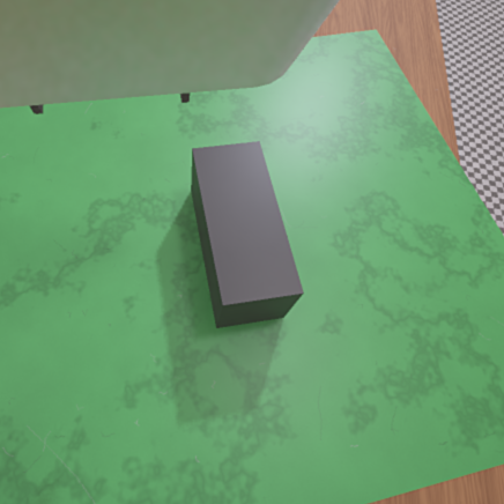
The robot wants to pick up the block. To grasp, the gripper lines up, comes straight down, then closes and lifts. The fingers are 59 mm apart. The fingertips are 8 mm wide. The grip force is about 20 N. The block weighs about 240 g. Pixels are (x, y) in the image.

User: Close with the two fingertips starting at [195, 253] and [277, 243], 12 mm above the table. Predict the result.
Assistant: It's held firmly, and lifts cleanly.
